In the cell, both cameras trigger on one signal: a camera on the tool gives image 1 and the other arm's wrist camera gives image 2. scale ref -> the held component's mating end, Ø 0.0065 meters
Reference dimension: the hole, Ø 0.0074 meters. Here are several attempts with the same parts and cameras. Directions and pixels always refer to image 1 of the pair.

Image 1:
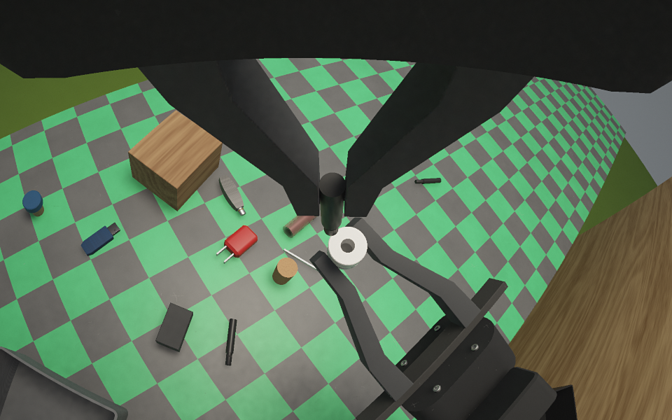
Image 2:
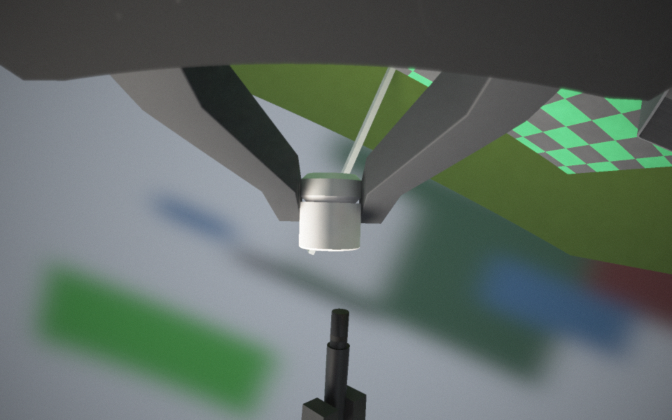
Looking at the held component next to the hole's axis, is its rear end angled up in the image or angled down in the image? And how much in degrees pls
4° up
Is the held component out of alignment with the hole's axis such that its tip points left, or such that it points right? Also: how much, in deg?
2° right
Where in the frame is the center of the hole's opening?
(347, 245)
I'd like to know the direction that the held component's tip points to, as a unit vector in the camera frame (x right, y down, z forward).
[-0.02, 0.33, 0.94]

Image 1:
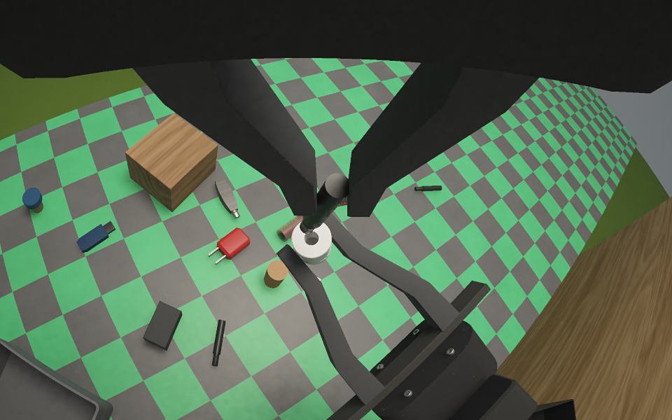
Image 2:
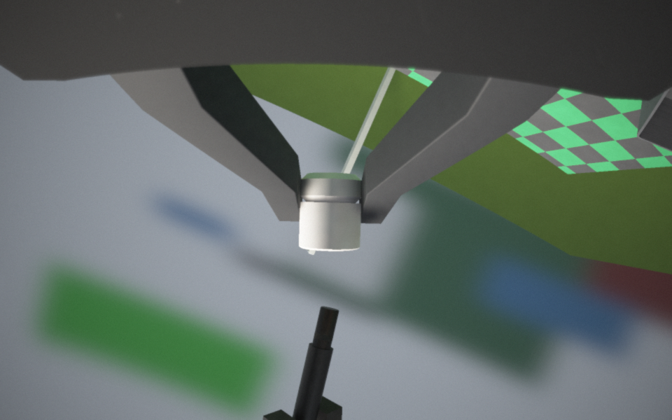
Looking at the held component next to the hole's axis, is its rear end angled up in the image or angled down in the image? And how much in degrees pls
1° up
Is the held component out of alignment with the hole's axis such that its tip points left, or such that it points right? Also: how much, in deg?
14° left
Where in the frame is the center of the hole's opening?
(311, 238)
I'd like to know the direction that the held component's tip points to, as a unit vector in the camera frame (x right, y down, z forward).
[-0.26, 0.30, 0.92]
